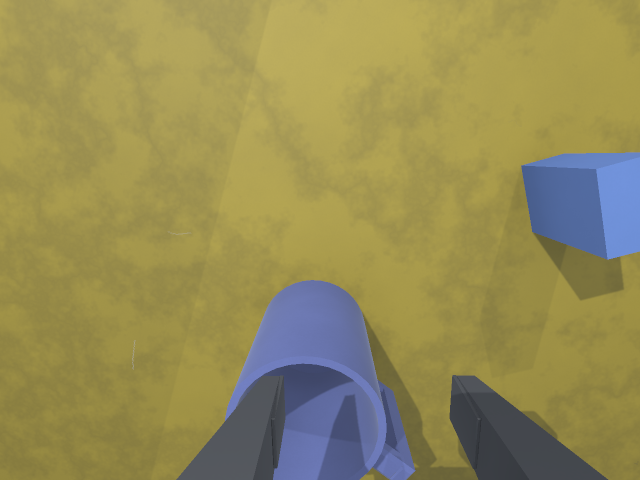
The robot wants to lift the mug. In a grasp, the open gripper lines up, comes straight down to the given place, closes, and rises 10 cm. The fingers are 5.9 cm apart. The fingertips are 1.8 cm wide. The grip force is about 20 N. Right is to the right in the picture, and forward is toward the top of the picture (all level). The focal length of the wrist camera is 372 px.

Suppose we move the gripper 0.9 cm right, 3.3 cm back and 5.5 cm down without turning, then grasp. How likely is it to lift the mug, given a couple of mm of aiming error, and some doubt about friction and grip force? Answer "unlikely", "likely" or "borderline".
likely
